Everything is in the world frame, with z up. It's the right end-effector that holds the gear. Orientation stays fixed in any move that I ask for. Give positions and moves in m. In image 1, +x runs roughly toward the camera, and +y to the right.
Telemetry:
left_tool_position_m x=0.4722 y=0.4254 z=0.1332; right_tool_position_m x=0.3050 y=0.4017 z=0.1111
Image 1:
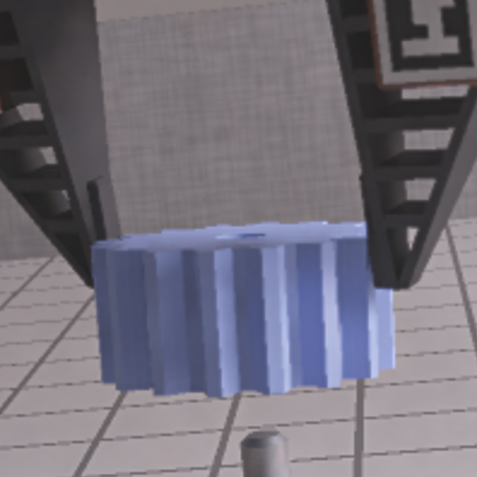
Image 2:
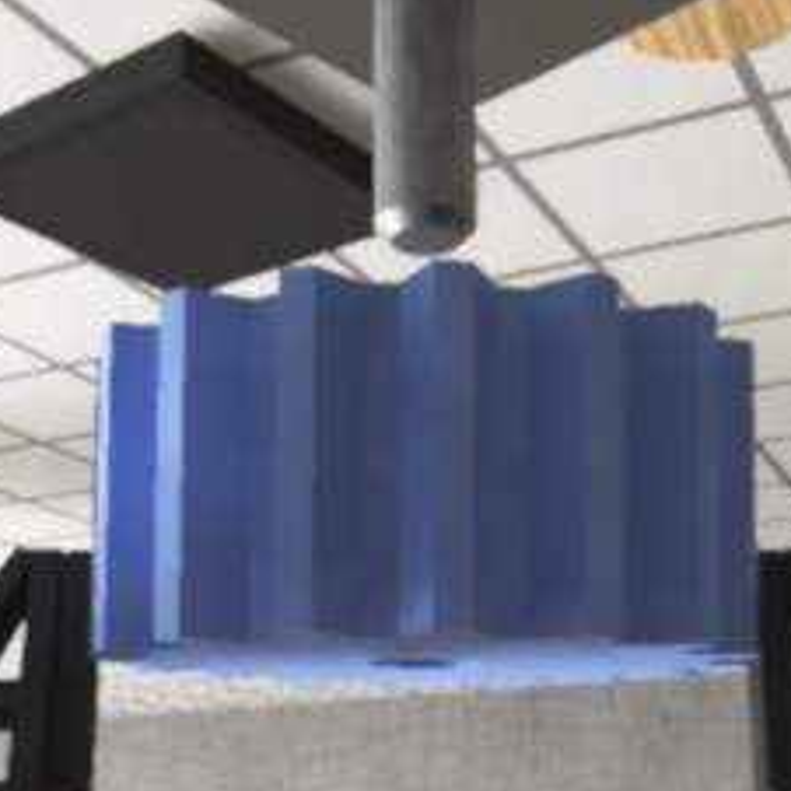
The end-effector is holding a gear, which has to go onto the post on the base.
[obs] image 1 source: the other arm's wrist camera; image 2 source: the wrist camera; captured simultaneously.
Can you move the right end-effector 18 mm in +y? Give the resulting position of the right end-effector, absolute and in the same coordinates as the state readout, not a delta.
x=0.3050 y=0.4197 z=0.1111
